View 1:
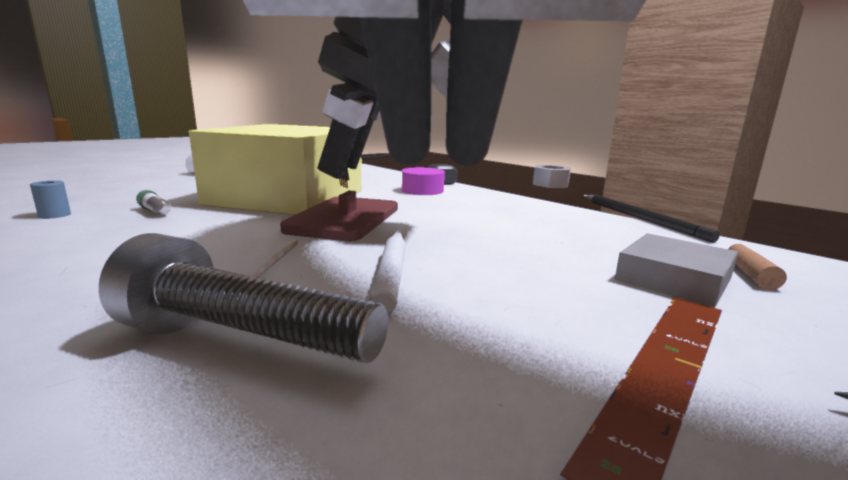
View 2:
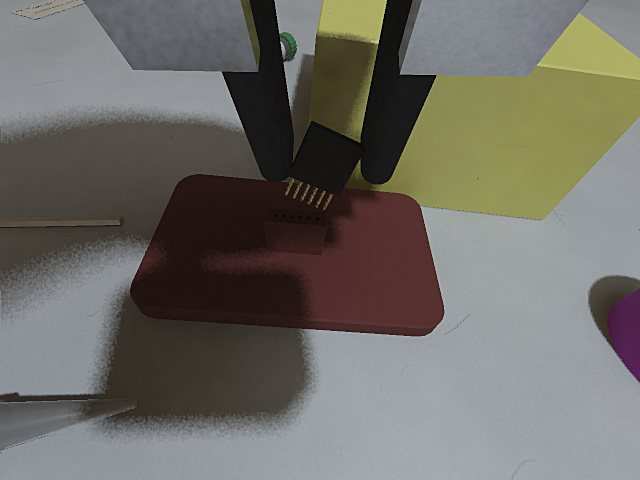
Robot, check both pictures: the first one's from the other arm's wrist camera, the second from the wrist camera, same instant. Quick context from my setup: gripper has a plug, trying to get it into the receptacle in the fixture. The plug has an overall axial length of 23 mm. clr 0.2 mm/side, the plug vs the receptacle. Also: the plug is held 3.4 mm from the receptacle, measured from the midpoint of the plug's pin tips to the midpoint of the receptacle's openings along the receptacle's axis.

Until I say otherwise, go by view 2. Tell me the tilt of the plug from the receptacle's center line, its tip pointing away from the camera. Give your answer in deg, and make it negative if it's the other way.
-17

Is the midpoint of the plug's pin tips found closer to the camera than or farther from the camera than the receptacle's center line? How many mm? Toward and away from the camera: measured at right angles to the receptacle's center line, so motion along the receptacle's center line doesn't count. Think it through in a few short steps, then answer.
View 2: tip at x=305, y=202, receptacle at x=296, y=216
View 1: tip at x=344, y=187, receptacle at x=347, y=192
Let g be the gap along the axis, d the offset away from view 2's camera, and s the offset to the right in view 2
s ≈ 2.3 mm
In view 2 it looks 4.7 mm out along the axis: 0.68 g + 0.73 d - 0.01 s = 4.7
In view 1 it looks 4.1 mm out along the axis: 0.98 g + 0.08 d + 0.19 s = 4.1
Solving: g = 3.5 mm, d = 3.2 mm
So: farther, 3.2 mm

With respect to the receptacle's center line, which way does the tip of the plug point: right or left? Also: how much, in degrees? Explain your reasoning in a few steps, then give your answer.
Tip at x=305, y=202
20 mm back along its center line: x=334, y=143
If it were straight, that would be at x=310, y=147
The difference has a component of 24.4 px right
At about 3.71 px/mm, that's 24.4 / 3.71 = 6.6 mm
Its upper end leans asin(6.6 / 20) = 19° that way, so its tip points left
So: left, 19 deg

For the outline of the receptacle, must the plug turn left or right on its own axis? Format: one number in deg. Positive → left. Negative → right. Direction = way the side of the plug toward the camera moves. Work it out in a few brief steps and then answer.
Across its tip, its midline runs from x=284, y=194 to x=324, y=209
Matched to the receptacle, that would run from x=284, y=194 to x=324, y=209
So it's rolled about 0°
So: 0
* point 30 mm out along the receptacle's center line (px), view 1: x=346, y=152
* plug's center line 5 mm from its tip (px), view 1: x=343, y=180
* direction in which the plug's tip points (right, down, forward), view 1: [0.17, 0.98, -0.08]
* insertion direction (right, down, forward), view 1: [-0.03, 0.95, 0.31]
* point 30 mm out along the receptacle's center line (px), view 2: x=302, y=131
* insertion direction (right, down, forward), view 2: [-0.10, 0.63, 0.77]
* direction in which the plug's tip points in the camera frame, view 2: [-0.43, 0.75, 0.50]
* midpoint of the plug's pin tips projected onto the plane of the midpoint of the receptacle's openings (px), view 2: x=304, y=209
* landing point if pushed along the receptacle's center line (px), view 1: x=344, y=191

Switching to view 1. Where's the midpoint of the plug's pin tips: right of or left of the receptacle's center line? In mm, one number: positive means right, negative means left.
-2.1

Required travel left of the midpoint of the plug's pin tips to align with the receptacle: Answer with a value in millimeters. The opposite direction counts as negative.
-2.1
